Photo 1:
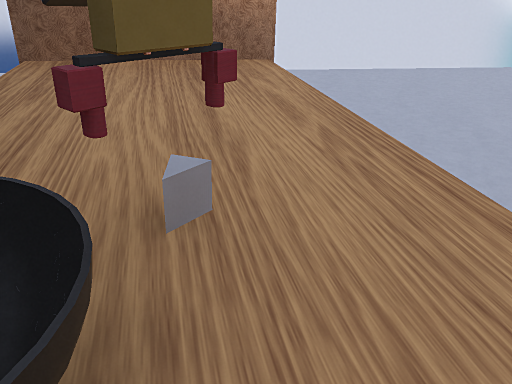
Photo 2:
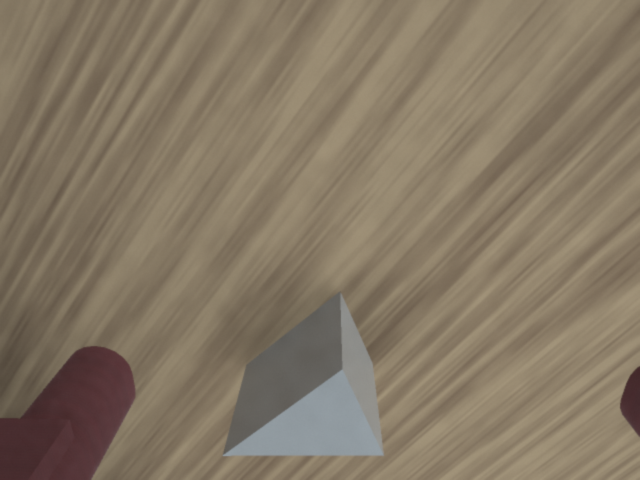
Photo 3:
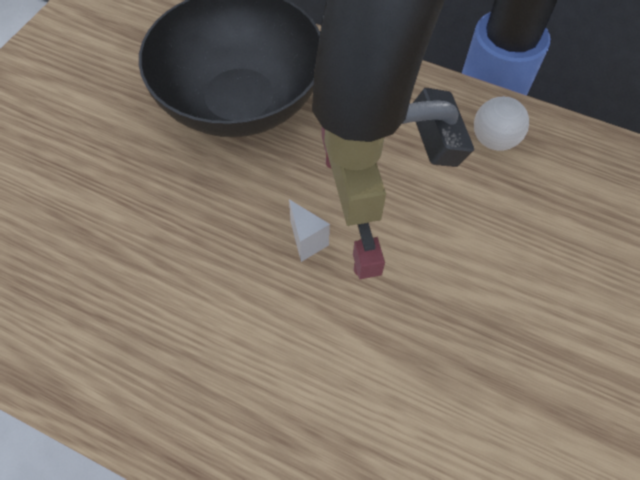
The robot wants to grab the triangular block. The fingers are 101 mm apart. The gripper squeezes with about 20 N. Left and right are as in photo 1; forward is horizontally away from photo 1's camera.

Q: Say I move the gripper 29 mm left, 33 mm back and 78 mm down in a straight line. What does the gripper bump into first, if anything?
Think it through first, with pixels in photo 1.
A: Path of the gripper's tip: (162, 118) to (123, 225)
Height above the table: 66 mm to -12 mm
After 77 mm, a finger hits the table at (186, 184).
Answer: The table
